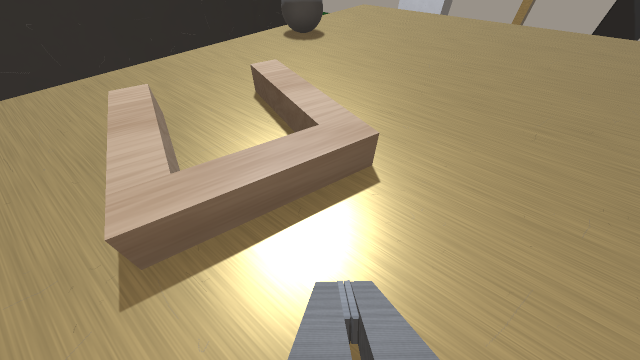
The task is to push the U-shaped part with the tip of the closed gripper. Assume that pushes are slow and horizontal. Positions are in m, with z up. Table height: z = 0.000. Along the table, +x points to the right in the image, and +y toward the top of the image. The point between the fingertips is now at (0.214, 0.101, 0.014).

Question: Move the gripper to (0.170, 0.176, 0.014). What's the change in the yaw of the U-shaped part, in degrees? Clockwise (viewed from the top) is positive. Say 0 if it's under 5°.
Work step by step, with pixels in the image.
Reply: The push goes from (343, 290) to (260, 160).
In the image, it goes mostly up.
The center of mass is at (239, 135).
The push's line passes through the center of mass.
Pushing up, through the center of mass, slides it with almost no turn.
Answer: 0

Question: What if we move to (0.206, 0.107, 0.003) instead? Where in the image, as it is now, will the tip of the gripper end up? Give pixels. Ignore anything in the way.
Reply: (321, 284)
